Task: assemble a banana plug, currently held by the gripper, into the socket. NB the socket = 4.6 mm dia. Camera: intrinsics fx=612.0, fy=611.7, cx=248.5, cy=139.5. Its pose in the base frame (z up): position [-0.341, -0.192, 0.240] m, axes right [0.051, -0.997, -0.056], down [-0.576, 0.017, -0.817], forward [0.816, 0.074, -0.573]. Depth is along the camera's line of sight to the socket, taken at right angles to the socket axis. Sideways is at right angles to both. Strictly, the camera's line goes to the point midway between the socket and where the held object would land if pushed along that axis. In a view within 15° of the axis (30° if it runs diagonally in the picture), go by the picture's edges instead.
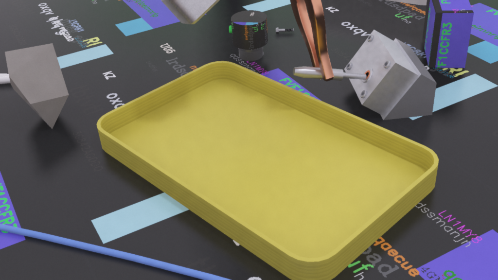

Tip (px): [365, 76]
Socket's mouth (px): [366, 75]
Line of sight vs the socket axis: 61 degrees
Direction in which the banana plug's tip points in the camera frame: [0.98, 0.05, 0.20]
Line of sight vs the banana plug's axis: 68 degrees
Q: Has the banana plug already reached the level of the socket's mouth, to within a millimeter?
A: Yes
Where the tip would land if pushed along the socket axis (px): [366, 77]
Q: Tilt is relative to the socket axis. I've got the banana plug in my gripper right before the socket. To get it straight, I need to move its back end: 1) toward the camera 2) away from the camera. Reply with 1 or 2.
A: 1
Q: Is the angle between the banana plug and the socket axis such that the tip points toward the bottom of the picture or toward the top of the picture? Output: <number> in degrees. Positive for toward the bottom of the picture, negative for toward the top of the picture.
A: -22
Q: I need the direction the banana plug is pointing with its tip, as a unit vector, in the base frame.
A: [0.18, -0.96, -0.22]
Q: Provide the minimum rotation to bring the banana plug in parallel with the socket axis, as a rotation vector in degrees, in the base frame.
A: [22, 5, -1]
